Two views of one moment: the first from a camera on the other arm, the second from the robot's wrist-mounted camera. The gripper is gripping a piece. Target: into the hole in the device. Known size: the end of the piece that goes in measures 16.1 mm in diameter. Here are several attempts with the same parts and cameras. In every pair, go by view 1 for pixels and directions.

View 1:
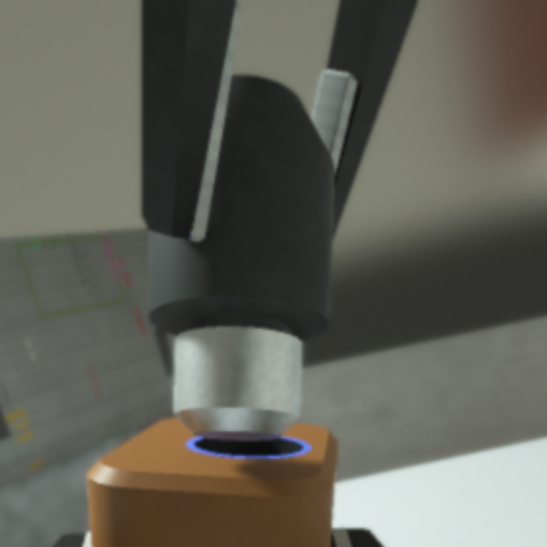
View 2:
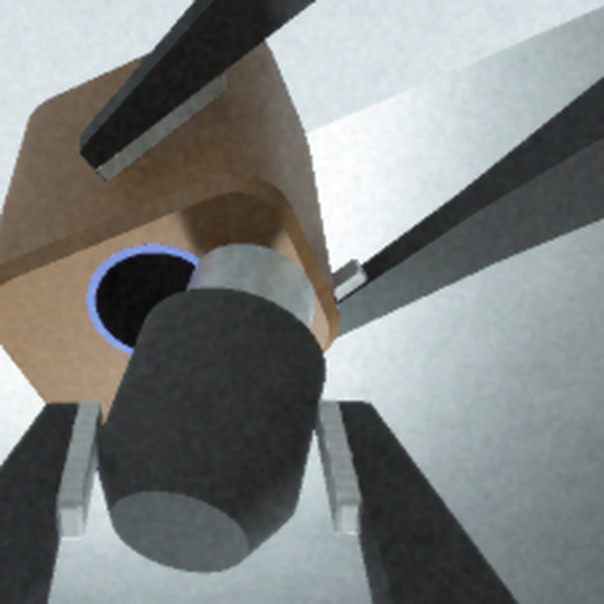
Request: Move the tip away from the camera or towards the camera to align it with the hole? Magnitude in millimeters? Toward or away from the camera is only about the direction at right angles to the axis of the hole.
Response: away, 14.7 mm
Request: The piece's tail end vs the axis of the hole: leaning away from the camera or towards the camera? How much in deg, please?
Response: away, 17°
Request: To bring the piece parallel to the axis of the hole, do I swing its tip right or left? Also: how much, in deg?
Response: 0°
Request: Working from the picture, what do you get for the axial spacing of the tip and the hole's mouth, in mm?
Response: 4.1 mm

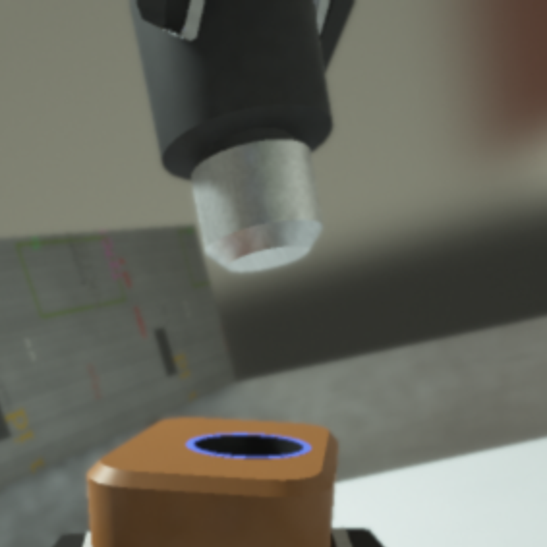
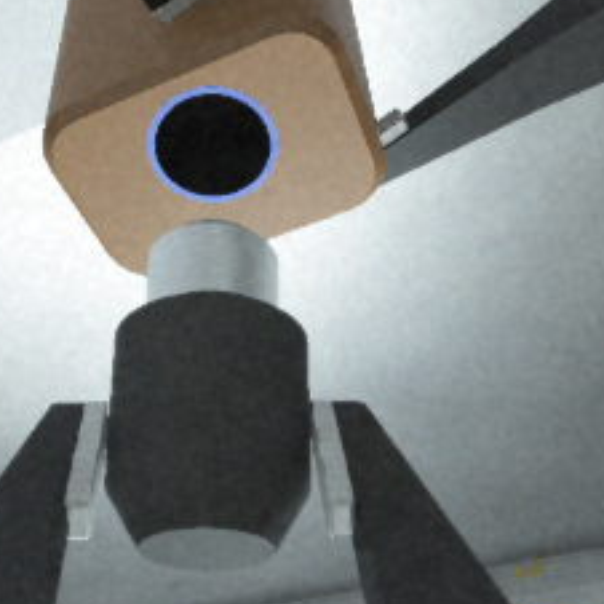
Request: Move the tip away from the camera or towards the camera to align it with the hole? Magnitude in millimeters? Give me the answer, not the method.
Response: away, 1.1 mm
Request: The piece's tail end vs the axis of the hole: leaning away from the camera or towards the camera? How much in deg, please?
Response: away, 10°
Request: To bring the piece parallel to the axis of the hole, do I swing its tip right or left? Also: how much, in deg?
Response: left, 13°
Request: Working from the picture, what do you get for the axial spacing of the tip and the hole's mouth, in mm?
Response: 25.5 mm

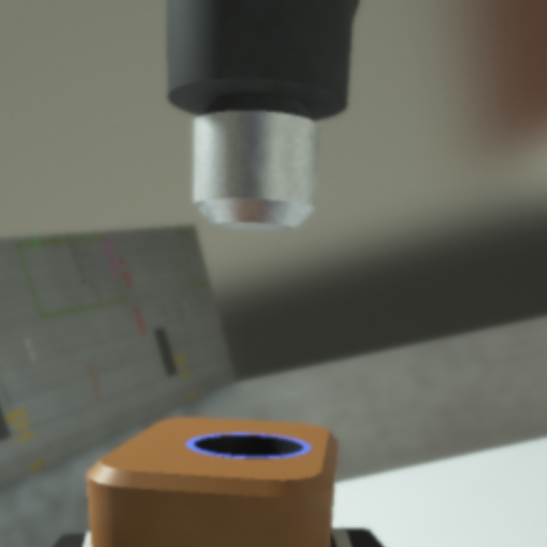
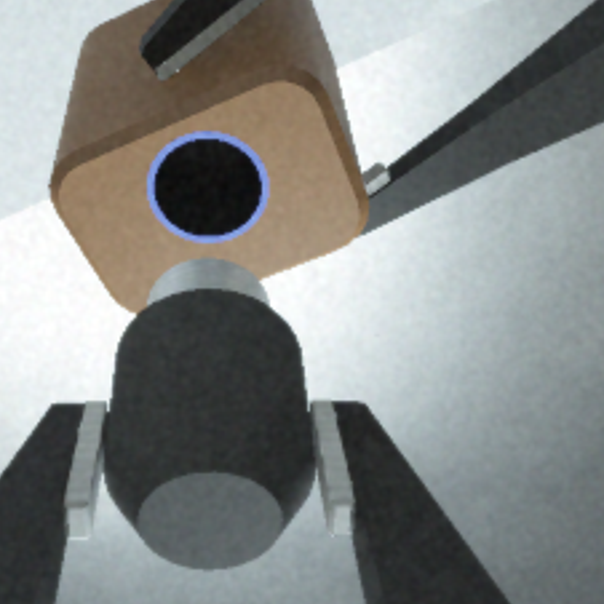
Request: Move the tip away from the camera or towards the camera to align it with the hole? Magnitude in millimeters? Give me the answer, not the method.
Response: 0.0 mm
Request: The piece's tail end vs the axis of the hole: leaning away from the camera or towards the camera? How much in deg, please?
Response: 0°
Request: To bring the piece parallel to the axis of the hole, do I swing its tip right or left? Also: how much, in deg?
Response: 0°
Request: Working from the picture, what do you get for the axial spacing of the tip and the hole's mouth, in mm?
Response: 29.5 mm

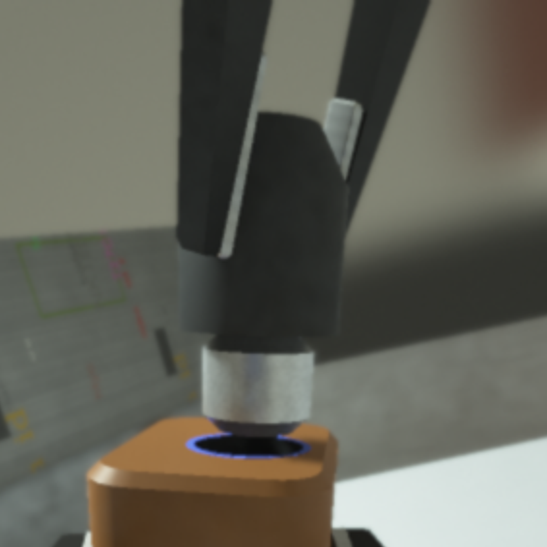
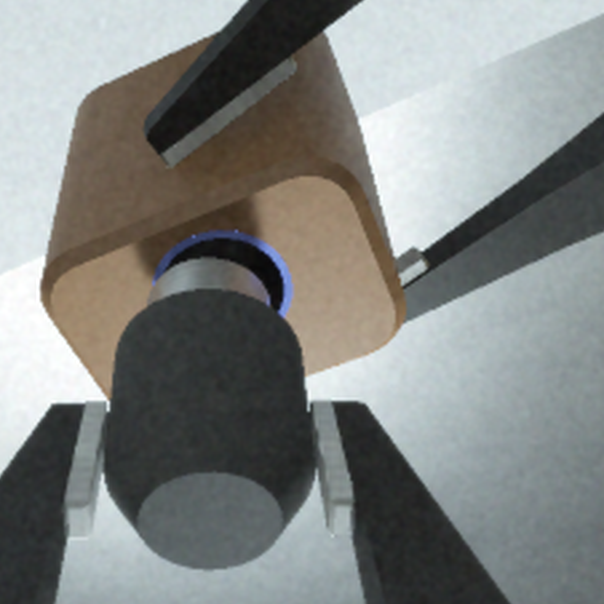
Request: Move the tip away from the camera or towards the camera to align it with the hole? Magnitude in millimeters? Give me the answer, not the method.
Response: towards, 1.5 mm
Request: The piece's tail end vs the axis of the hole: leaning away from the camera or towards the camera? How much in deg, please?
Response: 0°
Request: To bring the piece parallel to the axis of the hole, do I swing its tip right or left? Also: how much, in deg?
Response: 0°
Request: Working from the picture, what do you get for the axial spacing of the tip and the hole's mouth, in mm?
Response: 2.1 mm

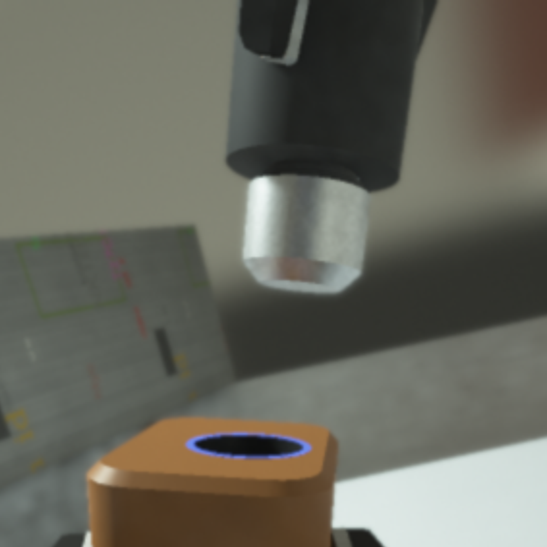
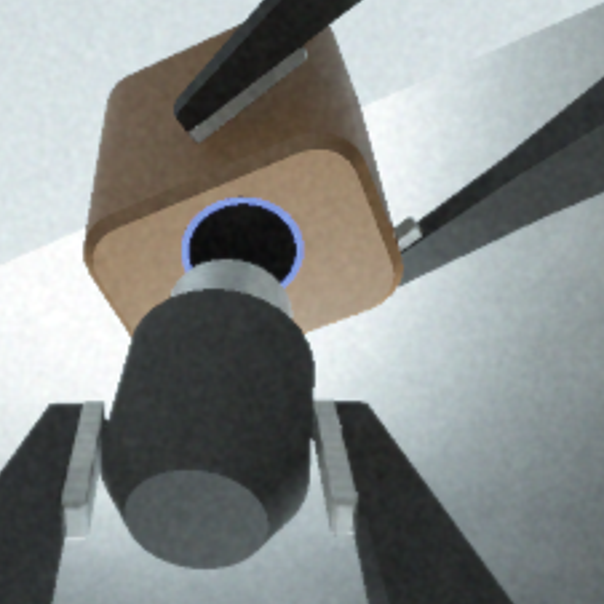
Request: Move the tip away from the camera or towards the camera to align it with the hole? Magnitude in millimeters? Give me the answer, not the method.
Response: away, 1.4 mm
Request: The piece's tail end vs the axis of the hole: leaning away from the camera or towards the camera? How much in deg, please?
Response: away, 5°
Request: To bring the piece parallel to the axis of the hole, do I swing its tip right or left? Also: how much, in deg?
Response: right, 4°
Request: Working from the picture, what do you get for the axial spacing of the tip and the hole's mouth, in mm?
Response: 22.2 mm
